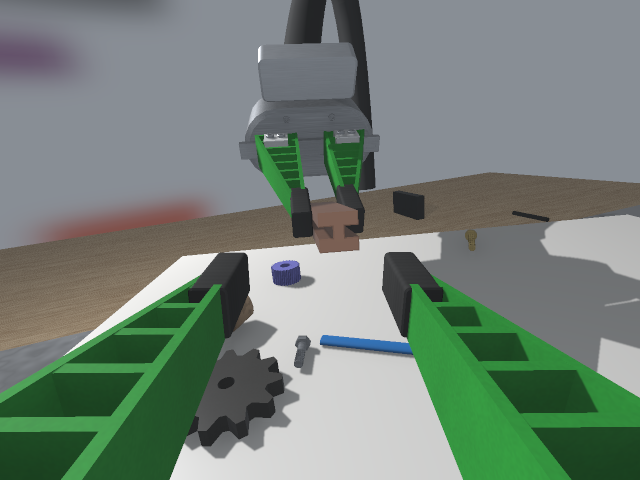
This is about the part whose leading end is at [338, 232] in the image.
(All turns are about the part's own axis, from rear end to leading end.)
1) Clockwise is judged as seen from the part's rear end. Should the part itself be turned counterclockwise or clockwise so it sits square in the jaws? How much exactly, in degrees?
counterclockwise, 0.1°
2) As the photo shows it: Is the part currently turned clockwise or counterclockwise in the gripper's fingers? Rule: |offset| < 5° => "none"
none
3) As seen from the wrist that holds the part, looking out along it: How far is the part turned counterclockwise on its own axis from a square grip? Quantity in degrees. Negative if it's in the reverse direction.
-0.1
